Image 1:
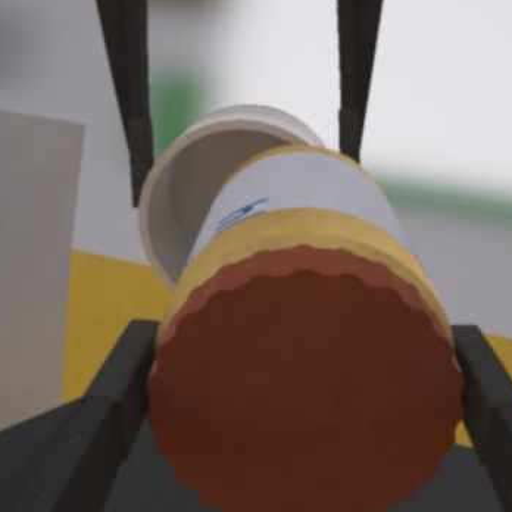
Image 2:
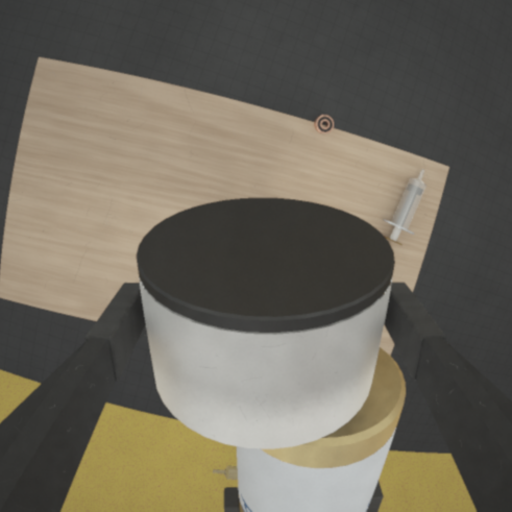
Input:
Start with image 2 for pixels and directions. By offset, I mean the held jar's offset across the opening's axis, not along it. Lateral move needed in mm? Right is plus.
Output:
-20 mm

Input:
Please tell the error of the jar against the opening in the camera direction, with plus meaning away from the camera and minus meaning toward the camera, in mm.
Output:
+4 mm
